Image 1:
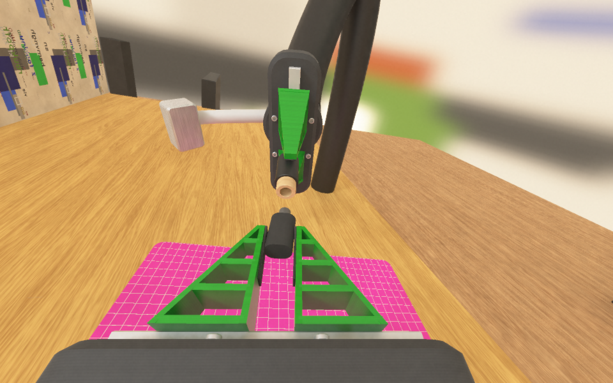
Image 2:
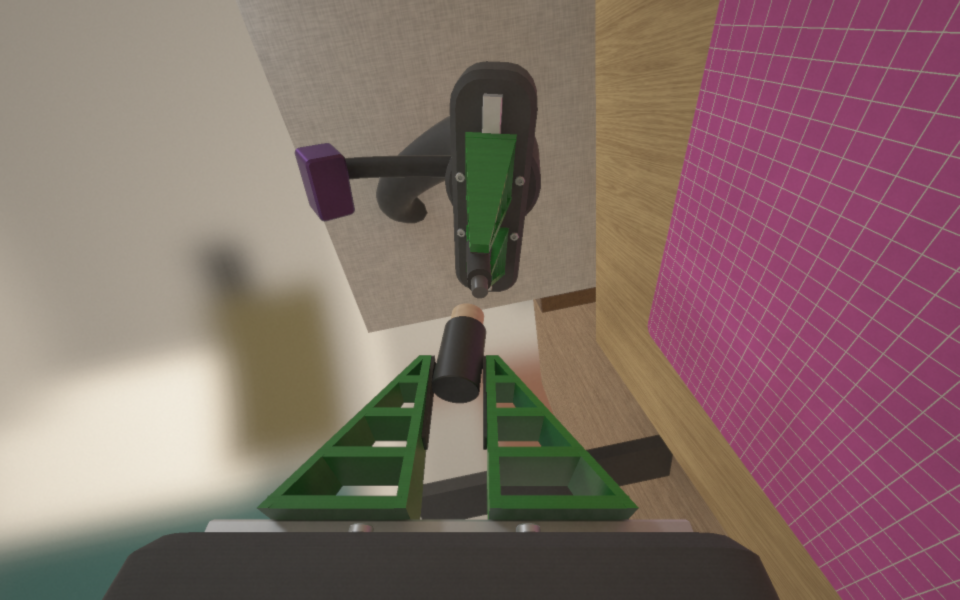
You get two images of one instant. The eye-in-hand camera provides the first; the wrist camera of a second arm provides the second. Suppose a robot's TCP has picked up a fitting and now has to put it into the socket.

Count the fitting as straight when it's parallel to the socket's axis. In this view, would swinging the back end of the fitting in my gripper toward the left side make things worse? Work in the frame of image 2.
Yes
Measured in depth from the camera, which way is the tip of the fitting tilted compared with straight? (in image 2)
Away from the camera
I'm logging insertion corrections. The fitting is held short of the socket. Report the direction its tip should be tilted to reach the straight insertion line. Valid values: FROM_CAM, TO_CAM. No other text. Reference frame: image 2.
TO_CAM
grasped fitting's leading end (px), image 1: (284, 211)
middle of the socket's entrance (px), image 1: (285, 192)
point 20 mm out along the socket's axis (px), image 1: (283, 216)
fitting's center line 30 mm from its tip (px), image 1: (278, 251)
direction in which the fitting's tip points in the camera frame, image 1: [0.03, -0.57, 0.82]
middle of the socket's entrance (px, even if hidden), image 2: (468, 314)
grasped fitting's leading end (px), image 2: (479, 292)
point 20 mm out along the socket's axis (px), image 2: (473, 281)
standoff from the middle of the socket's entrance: 13.4 mm
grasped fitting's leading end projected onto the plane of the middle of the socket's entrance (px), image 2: (476, 315)
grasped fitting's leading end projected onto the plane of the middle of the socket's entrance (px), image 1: (286, 196)
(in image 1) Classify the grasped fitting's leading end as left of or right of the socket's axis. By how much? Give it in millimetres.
right, 0.4 mm
